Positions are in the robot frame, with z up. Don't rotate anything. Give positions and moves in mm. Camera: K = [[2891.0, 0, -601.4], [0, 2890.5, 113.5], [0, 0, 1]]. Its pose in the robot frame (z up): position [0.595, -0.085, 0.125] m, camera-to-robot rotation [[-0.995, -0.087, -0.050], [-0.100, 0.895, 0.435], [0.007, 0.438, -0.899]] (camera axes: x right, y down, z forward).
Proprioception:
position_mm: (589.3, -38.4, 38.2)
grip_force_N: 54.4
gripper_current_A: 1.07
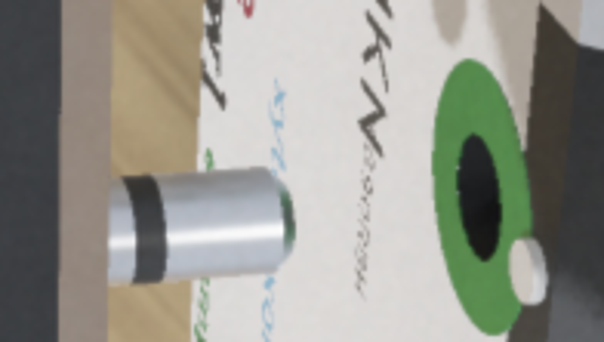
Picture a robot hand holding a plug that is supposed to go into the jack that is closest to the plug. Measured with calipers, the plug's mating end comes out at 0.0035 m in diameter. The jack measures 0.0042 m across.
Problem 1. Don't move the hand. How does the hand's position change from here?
(0.0, 0.0, 0.0)
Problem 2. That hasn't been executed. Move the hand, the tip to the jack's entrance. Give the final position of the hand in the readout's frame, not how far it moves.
(582.7, -39.3, 37.1)
